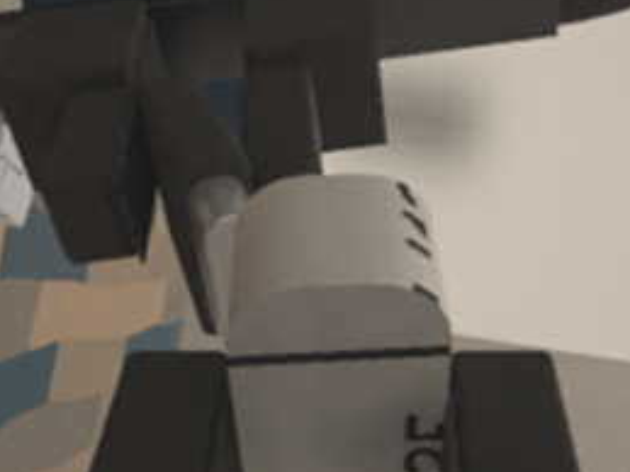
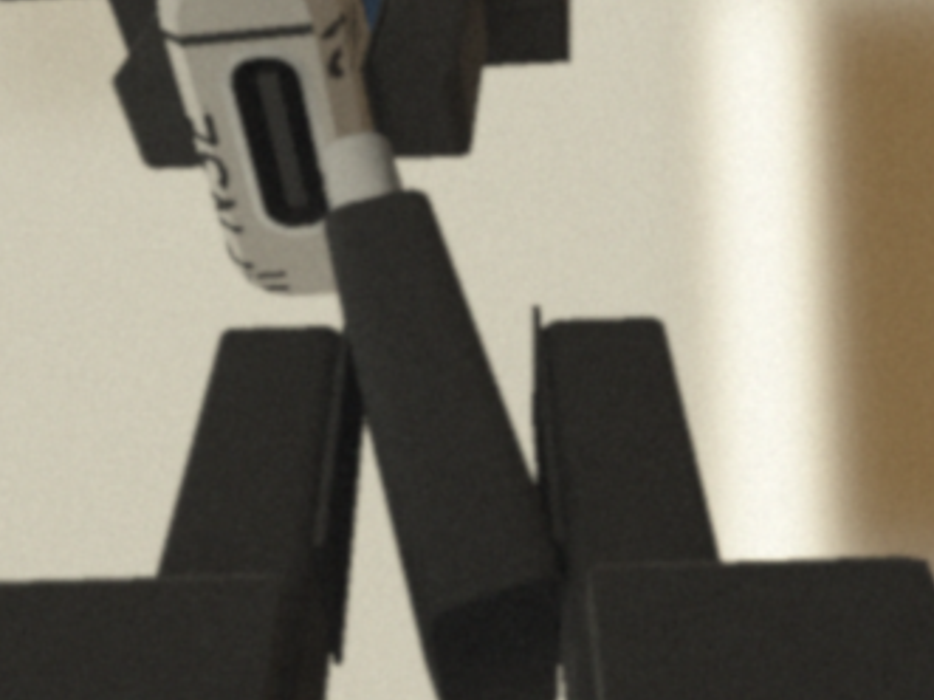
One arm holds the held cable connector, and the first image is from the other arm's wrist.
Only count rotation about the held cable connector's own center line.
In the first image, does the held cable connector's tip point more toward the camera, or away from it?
toward

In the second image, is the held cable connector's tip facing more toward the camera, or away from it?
away
